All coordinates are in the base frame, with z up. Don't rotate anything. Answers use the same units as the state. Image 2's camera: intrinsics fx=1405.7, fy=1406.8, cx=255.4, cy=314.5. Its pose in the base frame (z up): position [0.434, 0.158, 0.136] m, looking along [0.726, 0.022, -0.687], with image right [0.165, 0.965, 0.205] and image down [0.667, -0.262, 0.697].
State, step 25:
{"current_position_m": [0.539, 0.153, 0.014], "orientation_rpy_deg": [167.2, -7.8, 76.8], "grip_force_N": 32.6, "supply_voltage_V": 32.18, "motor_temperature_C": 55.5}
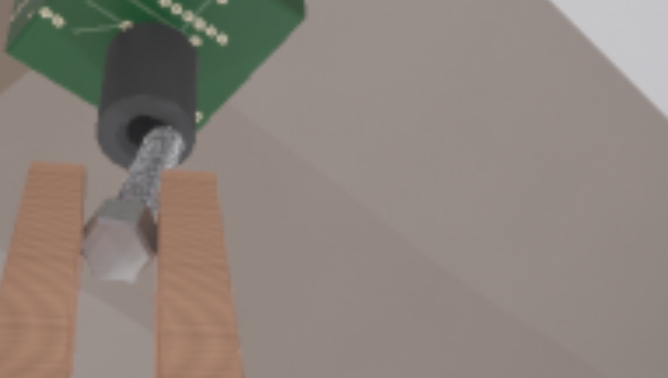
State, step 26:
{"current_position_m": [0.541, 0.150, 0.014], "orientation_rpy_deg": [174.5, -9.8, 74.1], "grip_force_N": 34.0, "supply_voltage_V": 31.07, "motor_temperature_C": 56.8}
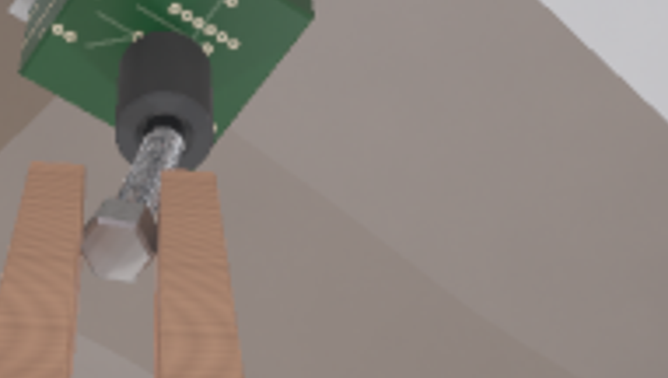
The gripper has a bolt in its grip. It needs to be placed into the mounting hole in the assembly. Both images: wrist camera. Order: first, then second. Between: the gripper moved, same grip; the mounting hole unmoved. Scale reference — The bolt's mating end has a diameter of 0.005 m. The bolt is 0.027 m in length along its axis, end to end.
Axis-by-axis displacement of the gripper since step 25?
[0.002, -0.003, 0.000]
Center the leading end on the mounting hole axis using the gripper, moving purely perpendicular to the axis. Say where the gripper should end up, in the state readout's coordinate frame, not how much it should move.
[0.541, 0.150, 0.014]
